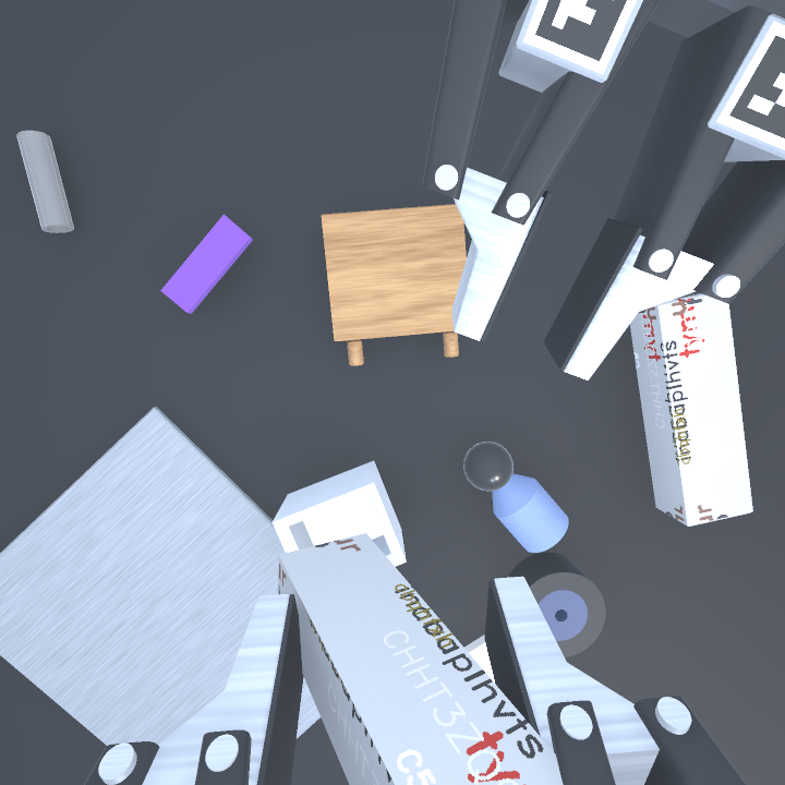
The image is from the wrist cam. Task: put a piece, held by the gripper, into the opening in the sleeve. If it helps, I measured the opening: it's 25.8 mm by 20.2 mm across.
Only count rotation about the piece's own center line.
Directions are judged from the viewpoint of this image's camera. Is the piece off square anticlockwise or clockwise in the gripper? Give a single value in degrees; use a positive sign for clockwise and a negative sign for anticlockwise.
7

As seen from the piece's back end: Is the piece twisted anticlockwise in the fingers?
No

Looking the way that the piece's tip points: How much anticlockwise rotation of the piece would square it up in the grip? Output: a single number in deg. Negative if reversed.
7

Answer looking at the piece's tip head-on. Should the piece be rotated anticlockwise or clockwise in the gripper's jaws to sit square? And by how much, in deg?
7 degrees clockwise
